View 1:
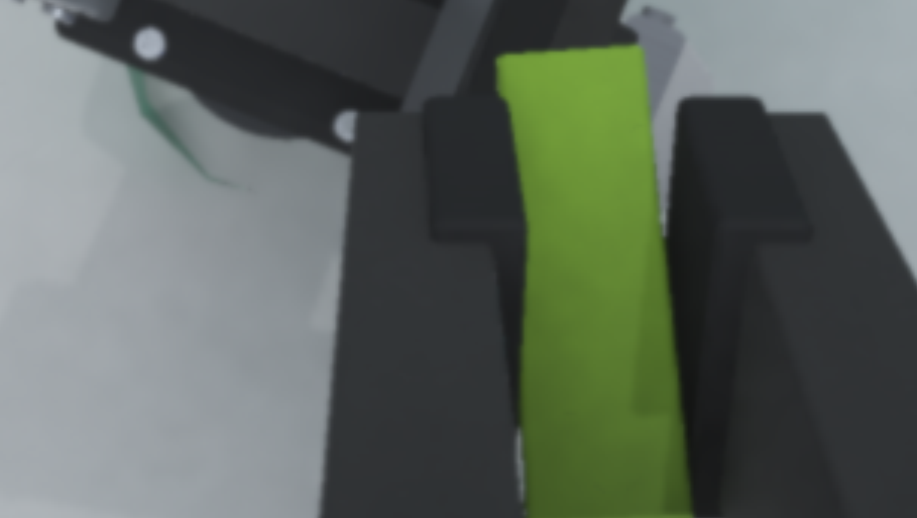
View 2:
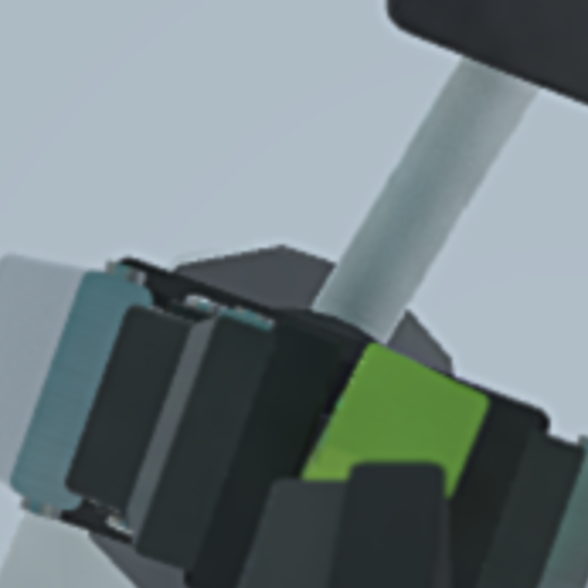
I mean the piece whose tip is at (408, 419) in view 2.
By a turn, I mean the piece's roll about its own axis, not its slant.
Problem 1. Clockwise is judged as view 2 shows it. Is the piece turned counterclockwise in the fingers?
No
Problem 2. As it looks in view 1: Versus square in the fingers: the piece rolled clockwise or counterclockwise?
Counterclockwise
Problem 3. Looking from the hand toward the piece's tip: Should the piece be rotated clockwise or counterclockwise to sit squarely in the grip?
Clockwise
